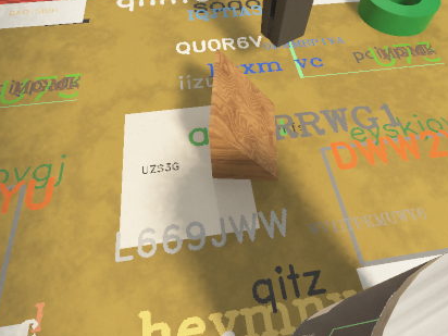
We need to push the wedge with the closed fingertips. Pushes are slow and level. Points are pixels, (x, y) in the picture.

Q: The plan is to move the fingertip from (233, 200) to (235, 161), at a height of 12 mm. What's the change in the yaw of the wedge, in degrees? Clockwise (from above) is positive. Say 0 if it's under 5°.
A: 0
